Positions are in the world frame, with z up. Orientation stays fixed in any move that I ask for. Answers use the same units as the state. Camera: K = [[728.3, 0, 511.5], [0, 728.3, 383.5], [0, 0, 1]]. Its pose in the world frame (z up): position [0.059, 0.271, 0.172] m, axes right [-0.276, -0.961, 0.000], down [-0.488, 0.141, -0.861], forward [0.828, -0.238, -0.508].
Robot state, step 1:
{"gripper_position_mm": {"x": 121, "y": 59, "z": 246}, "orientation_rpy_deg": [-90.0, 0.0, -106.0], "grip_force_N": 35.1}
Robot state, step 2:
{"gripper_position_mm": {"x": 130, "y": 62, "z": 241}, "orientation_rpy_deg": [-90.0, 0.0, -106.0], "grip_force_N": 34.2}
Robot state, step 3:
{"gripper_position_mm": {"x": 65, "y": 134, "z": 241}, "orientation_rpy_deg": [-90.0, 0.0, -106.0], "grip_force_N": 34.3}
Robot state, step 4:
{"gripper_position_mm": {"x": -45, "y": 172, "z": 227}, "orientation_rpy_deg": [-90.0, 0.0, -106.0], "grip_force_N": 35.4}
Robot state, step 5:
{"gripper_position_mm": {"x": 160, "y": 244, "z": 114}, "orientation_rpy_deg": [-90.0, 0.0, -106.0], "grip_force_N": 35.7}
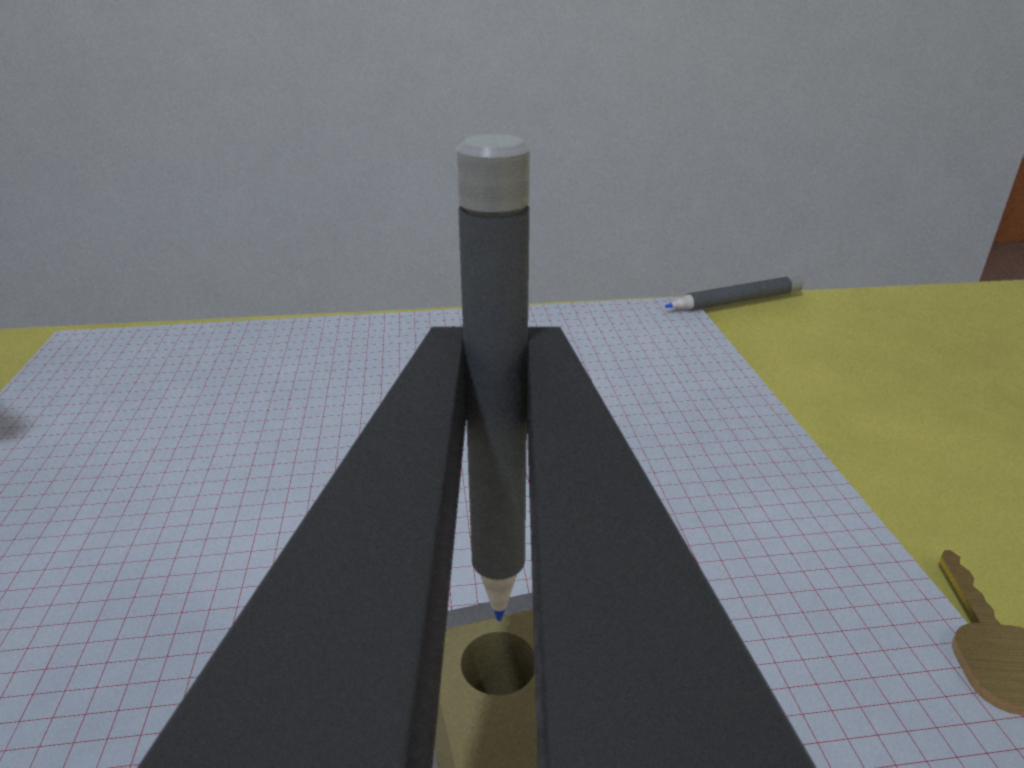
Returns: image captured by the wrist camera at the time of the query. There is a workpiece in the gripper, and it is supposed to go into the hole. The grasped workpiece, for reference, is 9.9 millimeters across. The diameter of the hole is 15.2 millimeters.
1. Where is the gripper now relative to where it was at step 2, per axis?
{"x": 30, "y": 182, "z": -127}
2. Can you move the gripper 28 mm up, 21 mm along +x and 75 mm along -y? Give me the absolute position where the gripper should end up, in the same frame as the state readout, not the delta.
{"x": 181, "y": 169, "z": 142}
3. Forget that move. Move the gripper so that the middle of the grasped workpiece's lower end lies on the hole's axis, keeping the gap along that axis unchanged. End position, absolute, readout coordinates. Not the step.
{"x": 158, "y": 245, "z": 114}
